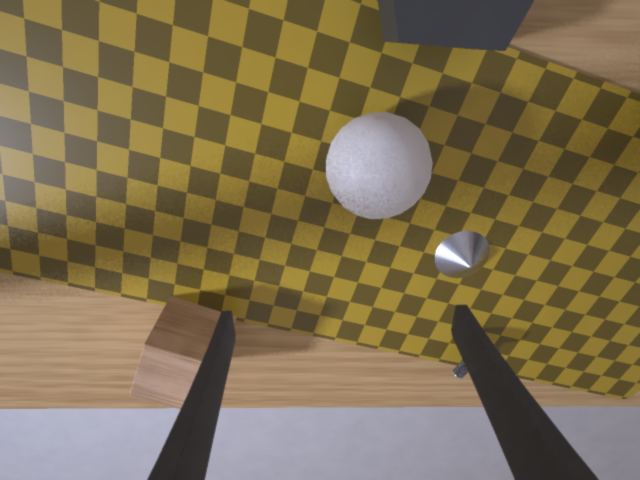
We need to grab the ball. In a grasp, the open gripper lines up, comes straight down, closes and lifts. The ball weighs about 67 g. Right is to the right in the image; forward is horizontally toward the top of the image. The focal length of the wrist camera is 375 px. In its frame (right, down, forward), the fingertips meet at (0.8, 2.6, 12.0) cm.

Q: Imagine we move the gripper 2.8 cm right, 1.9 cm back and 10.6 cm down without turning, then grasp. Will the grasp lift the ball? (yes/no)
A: no
